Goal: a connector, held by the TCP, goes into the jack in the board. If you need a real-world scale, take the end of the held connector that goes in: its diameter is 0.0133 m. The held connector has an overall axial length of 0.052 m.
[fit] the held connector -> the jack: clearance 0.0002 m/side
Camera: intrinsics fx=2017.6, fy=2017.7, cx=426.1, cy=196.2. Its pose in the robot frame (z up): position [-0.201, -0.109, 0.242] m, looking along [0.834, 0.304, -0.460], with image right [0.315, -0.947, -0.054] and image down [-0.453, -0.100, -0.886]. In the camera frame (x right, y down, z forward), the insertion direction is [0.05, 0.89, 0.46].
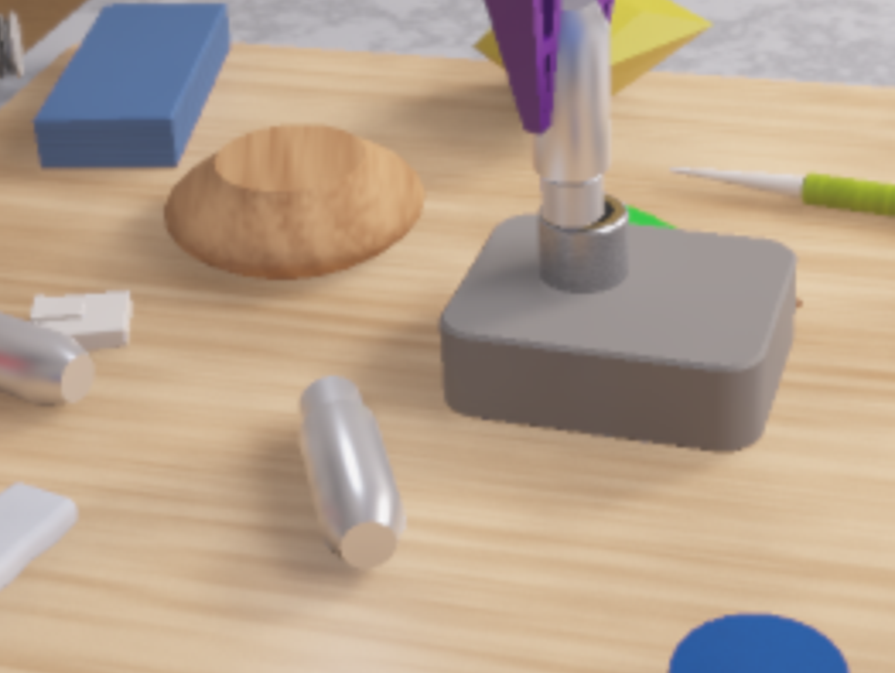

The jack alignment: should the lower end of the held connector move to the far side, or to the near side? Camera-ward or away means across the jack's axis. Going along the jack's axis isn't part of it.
Far side

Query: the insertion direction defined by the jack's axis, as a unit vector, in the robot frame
[0.00, 0.00, -1.00]

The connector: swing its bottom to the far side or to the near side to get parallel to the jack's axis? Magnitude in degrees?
4° to the near side

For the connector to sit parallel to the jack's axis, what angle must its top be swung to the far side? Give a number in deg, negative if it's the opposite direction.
4

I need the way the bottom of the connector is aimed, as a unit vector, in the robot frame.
[0.07, 0.02, -1.00]

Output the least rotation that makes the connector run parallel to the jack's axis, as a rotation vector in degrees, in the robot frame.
[-1, 4, 0]

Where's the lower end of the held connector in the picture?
[572, 218]

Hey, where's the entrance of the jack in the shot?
[582, 210]

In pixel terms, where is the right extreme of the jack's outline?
[614, 210]

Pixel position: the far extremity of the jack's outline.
[582, 196]

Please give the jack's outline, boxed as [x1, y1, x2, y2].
[551, 196, 613, 225]

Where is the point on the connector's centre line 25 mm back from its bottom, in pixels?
[570, 116]

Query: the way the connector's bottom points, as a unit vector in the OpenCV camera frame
[0.06, 0.85, 0.52]

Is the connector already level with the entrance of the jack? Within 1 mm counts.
Yes

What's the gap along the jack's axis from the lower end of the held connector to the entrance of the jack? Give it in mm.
1 mm

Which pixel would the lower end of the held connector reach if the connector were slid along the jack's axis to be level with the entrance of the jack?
[572, 221]
